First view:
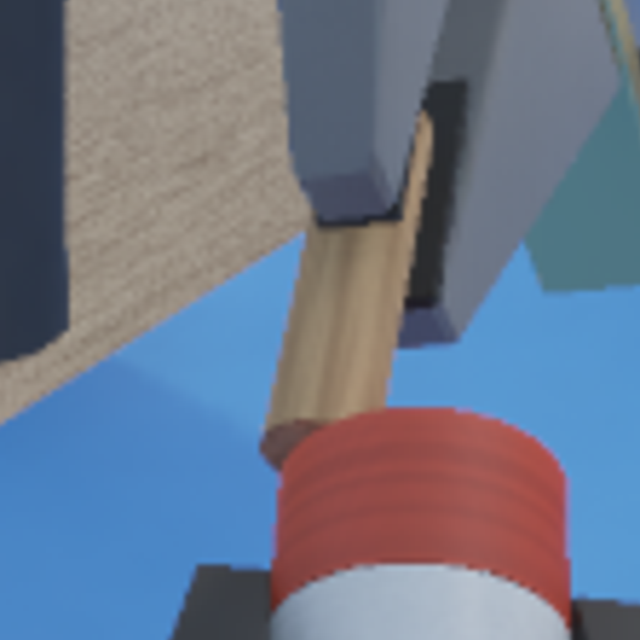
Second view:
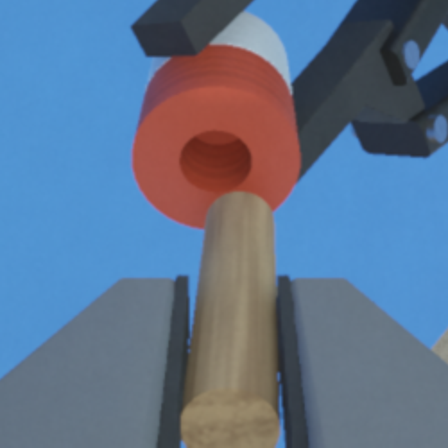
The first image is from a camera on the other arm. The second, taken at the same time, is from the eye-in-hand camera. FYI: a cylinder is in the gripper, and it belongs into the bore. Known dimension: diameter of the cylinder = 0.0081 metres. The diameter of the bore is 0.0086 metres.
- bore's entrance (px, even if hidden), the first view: x=422, y=492
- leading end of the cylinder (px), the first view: x=317, y=455
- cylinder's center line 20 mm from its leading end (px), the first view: x=360, y=235
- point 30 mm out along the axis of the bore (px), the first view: x=433, y=166
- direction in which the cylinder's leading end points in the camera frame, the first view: [-0.16, 0.85, -0.51]
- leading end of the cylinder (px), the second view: x=240, y=222
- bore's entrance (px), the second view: x=215, y=161
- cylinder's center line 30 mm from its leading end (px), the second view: x=230, y=422
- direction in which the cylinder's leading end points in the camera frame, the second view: [0.04, -0.29, 0.96]
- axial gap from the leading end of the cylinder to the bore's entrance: 2 mm
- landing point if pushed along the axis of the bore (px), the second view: x=239, y=210
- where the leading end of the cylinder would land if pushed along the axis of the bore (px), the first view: x=315, y=483
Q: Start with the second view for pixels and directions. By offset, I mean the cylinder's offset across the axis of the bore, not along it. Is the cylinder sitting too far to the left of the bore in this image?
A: No
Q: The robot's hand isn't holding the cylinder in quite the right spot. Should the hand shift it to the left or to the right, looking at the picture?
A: It should shift it to the left.
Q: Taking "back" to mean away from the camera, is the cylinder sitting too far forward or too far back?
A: too far back
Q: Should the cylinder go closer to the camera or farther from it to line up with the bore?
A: Closer
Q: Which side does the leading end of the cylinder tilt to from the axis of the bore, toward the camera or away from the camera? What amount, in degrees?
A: away, 5.7°
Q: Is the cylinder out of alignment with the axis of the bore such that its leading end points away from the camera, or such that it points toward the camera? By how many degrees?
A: away, 5.7°
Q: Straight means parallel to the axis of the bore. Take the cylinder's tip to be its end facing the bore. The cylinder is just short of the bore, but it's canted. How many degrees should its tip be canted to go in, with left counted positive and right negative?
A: +1.9°
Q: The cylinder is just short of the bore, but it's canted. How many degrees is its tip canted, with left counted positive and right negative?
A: -1.9°
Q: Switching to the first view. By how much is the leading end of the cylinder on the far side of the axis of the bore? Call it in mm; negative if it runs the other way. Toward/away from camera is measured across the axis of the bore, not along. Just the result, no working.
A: 0
